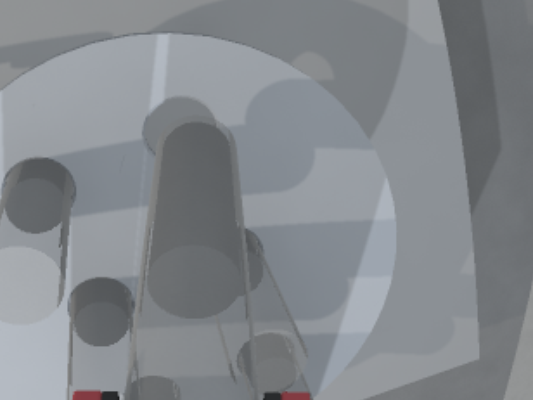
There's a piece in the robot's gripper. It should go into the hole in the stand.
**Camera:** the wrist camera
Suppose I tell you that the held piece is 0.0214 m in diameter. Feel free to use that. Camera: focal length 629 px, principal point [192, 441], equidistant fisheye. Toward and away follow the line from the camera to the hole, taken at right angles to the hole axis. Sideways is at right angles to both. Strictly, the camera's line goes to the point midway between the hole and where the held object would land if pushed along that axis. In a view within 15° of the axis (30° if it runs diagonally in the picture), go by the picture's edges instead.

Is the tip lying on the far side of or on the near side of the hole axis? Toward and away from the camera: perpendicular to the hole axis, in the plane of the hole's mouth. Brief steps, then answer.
Tip at [196, 149], hole at [181, 132]
Gap along the axis ≈ 23.7 mm
Pushed straight in, it lands at [186, 125]
Its miss has a component of 4.4 px to the near side
Scale that way ≈ 3.06 px/mm
Offset = 4.4 / 3.06 = 1.4 mm
=> near side
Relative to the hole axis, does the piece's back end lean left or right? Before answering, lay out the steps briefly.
Tip at [196, 149]
50 mm back along its center line: [194, 253]
If it were straight, that would be at [230, 226]
The difference has a component of 43.4 px left
At about 4.92 px/mm, that's 43.4 / 4.92 = 8.8 mm
Its back end leans asin(8.8 / 50) = 10° that way, so its tip points right
=> left
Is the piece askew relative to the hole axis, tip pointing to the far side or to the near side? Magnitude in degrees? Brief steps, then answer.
Tip at [196, 149]
50 mm back along its center line: [194, 253]
If it were straight, that would be at [230, 226]
The difference has a component of 14.1 px to the far side
At about 4.31 px/mm, that's 14.1 / 4.31 = 3.3 mm
Its back end leans asin(3.3 / 50) = 4° that way, so its tip points to the near side
=> 4 degrees to the near side
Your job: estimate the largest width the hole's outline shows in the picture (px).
73
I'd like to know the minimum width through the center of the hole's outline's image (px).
66
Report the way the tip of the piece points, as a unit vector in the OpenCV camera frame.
[0.01, -0.79, 0.61]
